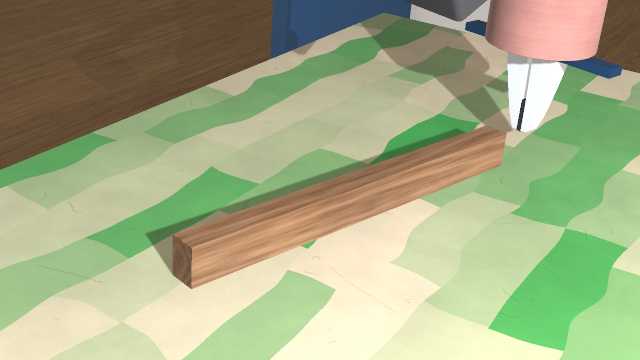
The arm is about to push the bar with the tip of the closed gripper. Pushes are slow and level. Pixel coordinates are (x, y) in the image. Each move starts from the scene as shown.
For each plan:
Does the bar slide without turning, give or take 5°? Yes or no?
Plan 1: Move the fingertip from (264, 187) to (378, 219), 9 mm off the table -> No
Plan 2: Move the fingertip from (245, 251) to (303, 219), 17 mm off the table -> Yes
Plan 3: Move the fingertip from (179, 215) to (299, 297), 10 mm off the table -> No
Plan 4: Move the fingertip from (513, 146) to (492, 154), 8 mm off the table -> Yes
